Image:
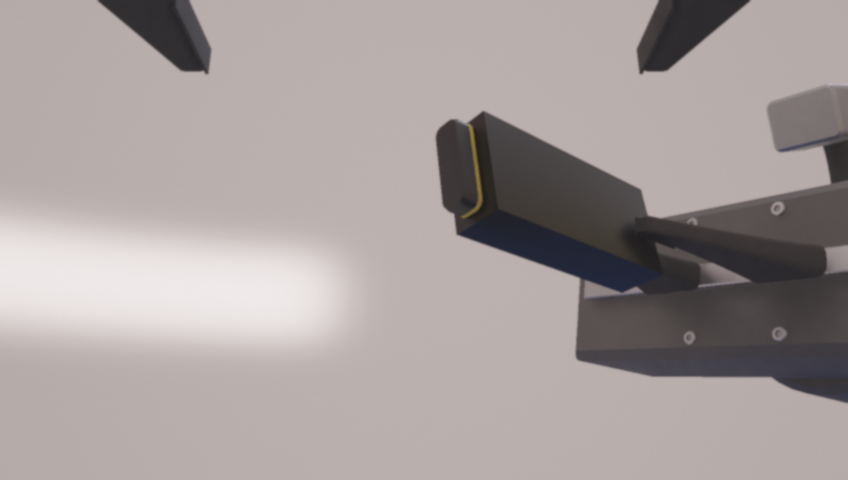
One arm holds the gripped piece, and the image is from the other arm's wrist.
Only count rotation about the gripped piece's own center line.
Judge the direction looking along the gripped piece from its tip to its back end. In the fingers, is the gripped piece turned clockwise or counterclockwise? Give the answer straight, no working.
counterclockwise

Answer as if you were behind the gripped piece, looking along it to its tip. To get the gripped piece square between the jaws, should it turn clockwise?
no

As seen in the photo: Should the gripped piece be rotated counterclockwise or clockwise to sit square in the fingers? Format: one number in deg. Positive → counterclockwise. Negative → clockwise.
-17.8

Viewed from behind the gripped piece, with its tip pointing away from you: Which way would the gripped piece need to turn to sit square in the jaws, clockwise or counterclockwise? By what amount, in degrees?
17.8 degrees counterclockwise
